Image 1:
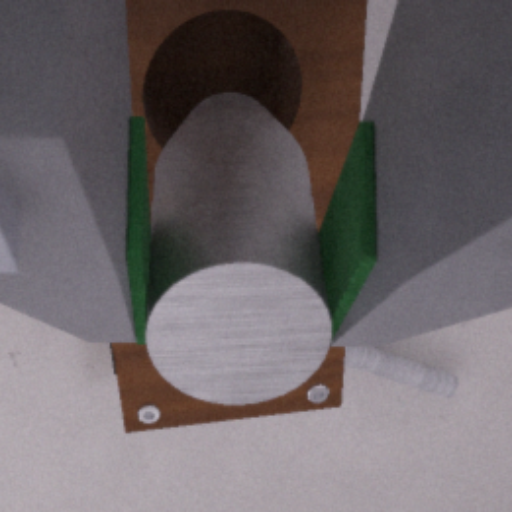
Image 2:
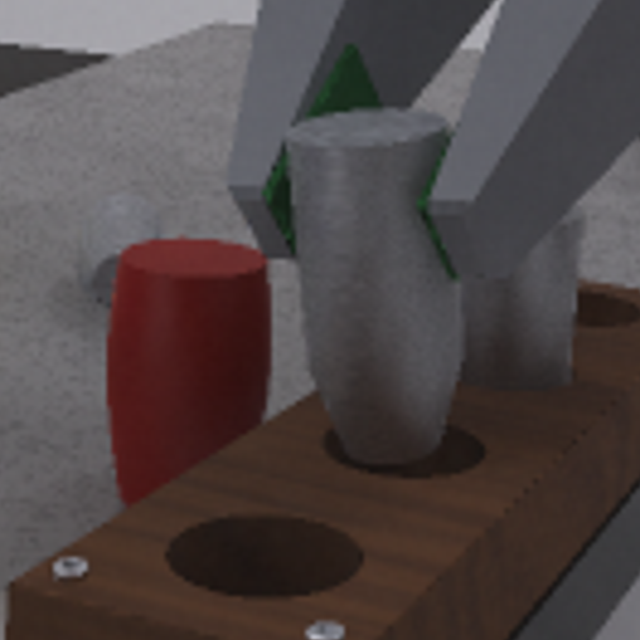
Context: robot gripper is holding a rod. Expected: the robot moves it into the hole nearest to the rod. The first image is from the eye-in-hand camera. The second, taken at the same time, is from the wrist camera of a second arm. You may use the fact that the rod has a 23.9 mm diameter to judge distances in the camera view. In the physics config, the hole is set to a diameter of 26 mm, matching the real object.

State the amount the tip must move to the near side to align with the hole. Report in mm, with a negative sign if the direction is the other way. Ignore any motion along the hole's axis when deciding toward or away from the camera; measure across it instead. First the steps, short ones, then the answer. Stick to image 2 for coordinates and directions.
Image 2: tip at (392, 444), hole at (404, 446)
Image 1: tip at (228, 135), hole at (222, 95)
Let g be the gap along the axis, d the offset away from image 2's camera, and s the offset to the right in image 2
s ≈ -1.8 mm
In image 2 it looks 0.1 mm out along the axis: 0.93 g + 0.36 d = 0.1
In image 1 it looks 6.0 mm out along the axis: 0.39 g - 0.92 d - 0.09 s = 6.0
Solving: g = 2.2 mm, d = -5.4 mm
Answer: -5.4

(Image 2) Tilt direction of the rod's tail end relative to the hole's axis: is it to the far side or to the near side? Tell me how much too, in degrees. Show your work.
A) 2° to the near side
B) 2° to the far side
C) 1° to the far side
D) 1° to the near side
If it were straight, the rod would be seen about 69° from end-on
It's seen about 67° from end-on
Its tail end leans 69 - 67 = 2° to the near side, so its tip points to the far side
Answer: A

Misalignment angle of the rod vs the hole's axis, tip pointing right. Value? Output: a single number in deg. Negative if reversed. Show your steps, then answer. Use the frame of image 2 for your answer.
Tip at (392, 444)
30 mm back along its center line: (377, 257)
If it were straight, that would be at (407, 255)
The difference has a component of 28.8 px left
At about 6.69 px/mm, that's 28.8 / 6.69 = 4.3 mm
Its tail end leans asin(4.3 / 30) = 8° that way, so its tip points right
Answer: 8

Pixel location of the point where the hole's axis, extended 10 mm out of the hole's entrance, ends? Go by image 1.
(231, 121)

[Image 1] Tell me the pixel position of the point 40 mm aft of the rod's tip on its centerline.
(236, 290)

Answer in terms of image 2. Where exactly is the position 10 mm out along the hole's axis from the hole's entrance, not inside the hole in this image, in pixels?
(408, 385)

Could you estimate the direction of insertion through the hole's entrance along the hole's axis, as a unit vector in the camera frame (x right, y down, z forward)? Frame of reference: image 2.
[-0.09, 0.97, 0.21]

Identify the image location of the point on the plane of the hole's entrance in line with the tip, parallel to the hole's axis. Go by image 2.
(391, 458)

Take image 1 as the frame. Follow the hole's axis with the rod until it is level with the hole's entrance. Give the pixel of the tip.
(226, 129)

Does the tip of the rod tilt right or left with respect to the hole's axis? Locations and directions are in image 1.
Right

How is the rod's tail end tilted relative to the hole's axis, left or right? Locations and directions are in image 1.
Left
